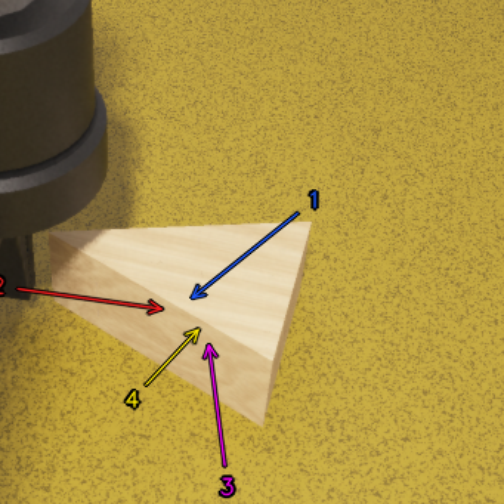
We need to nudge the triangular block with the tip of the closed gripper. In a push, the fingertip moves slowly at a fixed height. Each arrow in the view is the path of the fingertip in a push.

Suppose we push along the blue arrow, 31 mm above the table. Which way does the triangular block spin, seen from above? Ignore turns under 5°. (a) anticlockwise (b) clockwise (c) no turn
b
